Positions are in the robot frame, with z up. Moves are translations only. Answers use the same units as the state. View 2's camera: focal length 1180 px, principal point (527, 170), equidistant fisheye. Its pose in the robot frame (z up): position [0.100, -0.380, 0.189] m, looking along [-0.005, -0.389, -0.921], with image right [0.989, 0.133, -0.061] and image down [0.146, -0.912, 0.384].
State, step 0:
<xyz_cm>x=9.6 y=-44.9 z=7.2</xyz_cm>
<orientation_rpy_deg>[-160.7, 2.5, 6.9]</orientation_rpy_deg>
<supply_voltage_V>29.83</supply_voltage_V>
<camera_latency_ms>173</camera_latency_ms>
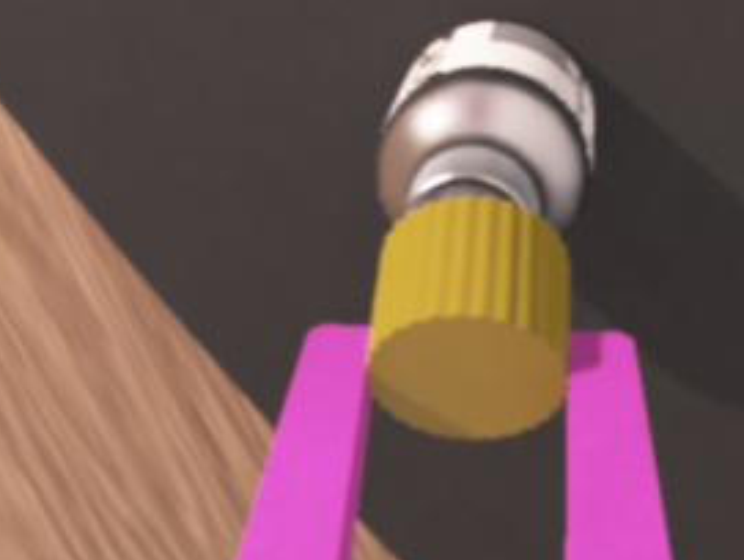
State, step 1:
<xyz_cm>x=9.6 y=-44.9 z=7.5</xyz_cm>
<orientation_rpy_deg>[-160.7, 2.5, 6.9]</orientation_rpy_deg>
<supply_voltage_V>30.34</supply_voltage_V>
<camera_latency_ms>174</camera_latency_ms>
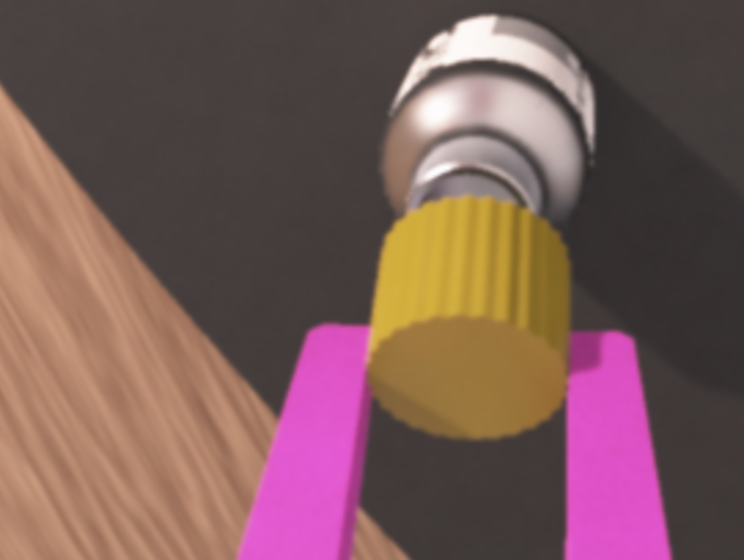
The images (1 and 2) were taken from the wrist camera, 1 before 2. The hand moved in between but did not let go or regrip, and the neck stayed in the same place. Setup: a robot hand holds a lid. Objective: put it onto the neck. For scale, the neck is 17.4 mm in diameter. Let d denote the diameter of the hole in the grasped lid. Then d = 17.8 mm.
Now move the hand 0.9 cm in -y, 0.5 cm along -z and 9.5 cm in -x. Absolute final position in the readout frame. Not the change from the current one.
x=0.1 y=-45.8 z=7.0
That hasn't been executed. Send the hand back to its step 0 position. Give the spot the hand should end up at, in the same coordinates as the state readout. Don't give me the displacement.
x=9.6 y=-44.9 z=7.2
